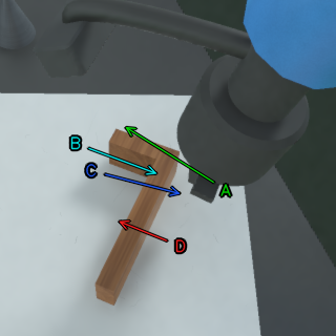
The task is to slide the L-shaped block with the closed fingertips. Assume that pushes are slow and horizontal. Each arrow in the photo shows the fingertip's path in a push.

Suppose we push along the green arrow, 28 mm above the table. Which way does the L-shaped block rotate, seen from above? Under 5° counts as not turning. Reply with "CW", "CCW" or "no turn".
CCW
